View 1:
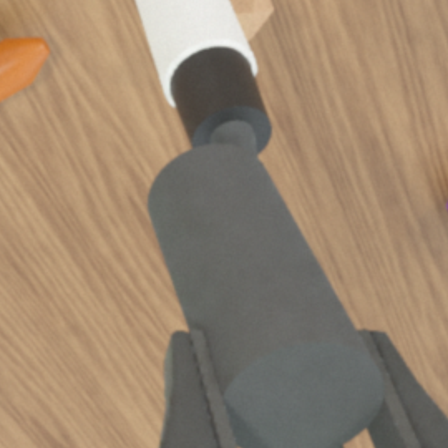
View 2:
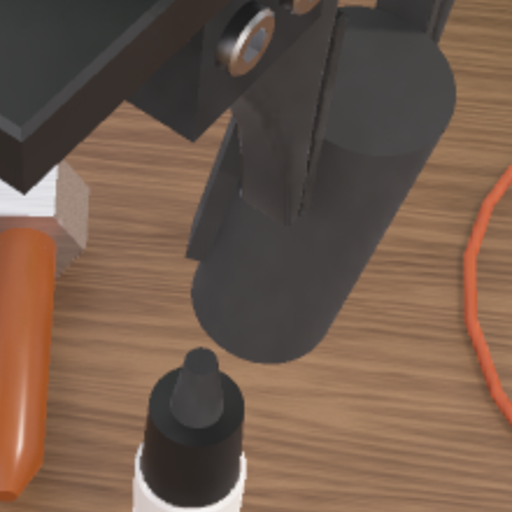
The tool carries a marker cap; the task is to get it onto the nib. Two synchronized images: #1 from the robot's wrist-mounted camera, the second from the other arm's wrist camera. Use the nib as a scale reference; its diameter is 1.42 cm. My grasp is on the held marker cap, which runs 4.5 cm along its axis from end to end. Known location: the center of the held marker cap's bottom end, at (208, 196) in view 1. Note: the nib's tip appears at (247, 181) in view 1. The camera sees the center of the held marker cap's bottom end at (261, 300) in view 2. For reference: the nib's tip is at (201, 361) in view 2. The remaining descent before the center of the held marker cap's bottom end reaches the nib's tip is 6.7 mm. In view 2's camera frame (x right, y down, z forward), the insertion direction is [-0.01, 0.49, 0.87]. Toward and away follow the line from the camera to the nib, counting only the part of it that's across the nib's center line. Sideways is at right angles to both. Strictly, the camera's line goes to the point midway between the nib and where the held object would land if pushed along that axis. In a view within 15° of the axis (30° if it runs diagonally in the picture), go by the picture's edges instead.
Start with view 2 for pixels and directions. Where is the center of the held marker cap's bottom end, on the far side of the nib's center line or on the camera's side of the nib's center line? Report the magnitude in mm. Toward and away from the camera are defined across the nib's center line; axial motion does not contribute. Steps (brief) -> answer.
View 2: leading end at (261, 300), nib at (201, 361)
View 1: leading end at (208, 196), nib at (247, 181)
Let g be the gap along the axis, d the offset away from view 2's camera, and s the offset to the right in view 2
s ≈ 6.5 mm
In view 2 it looks 8.3 mm out along the axis: 0.54 g + 0.84 d - 0.02 s = 8.3
In view 1 it looks 0.1 mm out along the axis: 0.69 g + 0.03 d - 0.72 s = 0.1
Solving: g = 6.7 mm, d = 5.7 mm
=> far side, 5.7 mm

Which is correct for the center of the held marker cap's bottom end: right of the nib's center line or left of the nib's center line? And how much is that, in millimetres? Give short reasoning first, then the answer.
Leading end at (261, 300), nib at (201, 361)
Gap along the axis ≈ 6.7 mm
Pushed straight on, it lands at (256, 330)
Its miss has a component of 51.2 px right
Scale that way ≈ 7.83 px/mm
Offset = 51.2 / 7.83 = 6.5 mm
=> right, 6.5 mm

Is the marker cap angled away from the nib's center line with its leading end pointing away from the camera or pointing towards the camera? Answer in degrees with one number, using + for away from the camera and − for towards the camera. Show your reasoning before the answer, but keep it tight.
Leading end at (261, 300)
30 mm back along its center line: (327, 165)
If it were straight, that would be at (286, 141)
The difference has a component of 16.0 px towards the camera
At about 7.15 px/mm, that's 16.0 / 7.15 = 2.2 mm
Its tail end leans asin(2.2 / 30) = 4° that way, so its leading end points away from the camera
=> 4
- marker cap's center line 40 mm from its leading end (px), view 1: (287, 374)
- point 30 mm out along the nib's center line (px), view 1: (301, 325)
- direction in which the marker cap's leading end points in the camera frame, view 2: [-0.15, 0.40, 0.91]
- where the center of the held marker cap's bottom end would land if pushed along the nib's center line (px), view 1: (198, 167)
